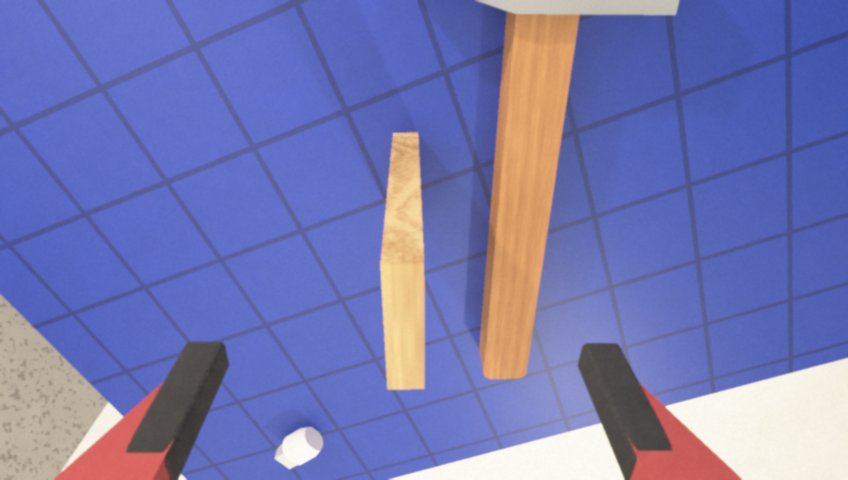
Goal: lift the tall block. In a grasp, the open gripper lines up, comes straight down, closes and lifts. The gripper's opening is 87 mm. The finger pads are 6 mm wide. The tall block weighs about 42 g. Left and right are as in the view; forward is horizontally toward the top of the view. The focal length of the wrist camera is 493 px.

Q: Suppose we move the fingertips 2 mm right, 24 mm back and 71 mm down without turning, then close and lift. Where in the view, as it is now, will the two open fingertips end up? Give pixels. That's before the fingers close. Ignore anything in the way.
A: [302, 275] and [521, 277]

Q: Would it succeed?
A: Yes.

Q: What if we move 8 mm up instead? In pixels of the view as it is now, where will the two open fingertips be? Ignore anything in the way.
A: [216, 378] and [589, 379]

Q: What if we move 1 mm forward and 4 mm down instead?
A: [232, 340] and [575, 342]
